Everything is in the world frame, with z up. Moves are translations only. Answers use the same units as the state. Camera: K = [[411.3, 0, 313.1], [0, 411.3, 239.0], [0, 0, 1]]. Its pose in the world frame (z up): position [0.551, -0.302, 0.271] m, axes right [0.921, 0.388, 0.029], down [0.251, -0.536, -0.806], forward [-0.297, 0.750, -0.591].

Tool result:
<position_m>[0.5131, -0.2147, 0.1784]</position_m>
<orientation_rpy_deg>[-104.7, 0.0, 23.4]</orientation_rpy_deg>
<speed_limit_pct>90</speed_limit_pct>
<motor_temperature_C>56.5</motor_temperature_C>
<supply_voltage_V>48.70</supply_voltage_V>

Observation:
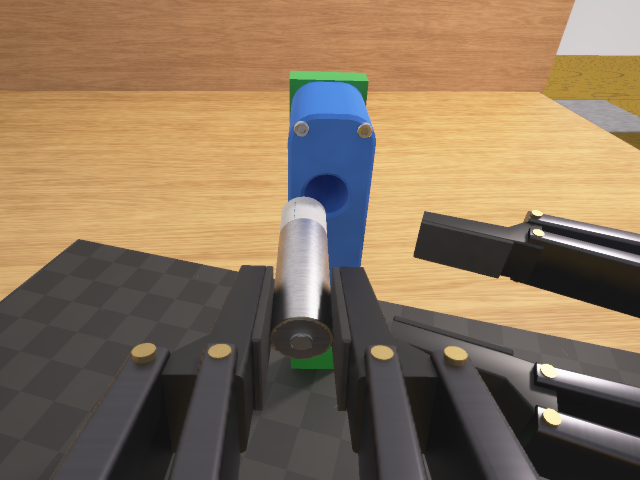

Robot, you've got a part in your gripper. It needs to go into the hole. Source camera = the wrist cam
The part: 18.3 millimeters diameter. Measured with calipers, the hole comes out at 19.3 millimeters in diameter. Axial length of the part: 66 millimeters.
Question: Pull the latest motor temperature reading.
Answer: 56.5 C
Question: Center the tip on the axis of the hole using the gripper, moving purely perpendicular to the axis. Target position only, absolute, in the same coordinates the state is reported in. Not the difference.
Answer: [0.5220, -0.2108, 0.1809]
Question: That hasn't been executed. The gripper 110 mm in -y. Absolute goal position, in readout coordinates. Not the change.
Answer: [0.5131, -0.3247, 0.1784]
